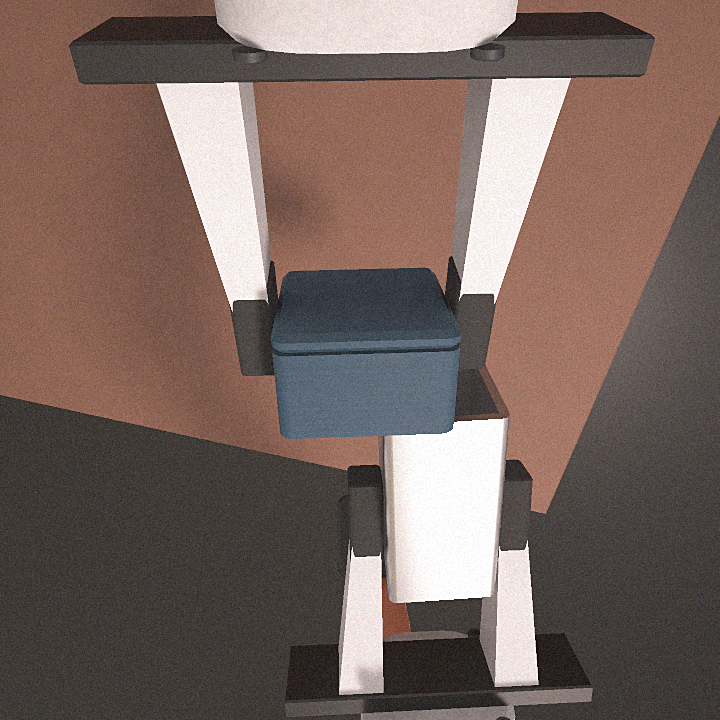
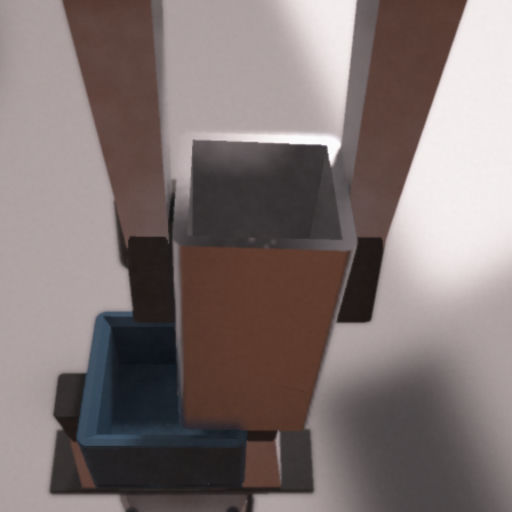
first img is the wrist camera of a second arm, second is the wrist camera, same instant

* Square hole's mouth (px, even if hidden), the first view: x=363, y=390
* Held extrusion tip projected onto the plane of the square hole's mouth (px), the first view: x=437, y=385
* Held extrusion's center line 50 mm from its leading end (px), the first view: x=434, y=535
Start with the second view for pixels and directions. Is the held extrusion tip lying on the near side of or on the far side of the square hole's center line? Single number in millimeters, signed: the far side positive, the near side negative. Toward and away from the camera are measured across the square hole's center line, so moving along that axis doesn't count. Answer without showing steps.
-2.2
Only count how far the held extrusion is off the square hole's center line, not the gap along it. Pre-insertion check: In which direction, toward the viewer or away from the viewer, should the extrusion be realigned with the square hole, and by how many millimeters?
Away from the viewer, 2.2 mm
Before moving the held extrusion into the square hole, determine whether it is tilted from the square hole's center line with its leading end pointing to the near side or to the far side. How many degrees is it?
Near side, 1 deg
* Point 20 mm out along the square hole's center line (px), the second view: x=159, y=325
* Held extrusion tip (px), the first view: x=437, y=389
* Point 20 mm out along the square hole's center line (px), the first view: x=363, y=453
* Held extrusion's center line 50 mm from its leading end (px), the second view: x=258, y=225
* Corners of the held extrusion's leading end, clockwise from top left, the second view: x=183, y=324, x=300, y=327, x=309, y=431, x=178, y=429
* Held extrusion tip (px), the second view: x=243, y=374
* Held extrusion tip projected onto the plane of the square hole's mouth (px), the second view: x=243, y=377
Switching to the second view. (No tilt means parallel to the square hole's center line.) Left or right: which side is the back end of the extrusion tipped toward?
Right
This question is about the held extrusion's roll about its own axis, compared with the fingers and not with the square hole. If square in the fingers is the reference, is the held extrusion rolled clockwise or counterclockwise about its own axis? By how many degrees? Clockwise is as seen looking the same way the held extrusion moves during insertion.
0 deg
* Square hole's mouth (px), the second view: x=166, y=373
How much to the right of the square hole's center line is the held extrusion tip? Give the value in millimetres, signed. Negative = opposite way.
18.7
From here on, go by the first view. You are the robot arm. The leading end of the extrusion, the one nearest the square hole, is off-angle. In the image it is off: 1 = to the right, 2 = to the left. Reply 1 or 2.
2
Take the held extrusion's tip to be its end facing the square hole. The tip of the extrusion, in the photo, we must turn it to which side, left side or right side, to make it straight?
right
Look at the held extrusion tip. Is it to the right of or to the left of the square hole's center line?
Right
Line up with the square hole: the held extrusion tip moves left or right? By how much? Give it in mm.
Left, 18.6 mm
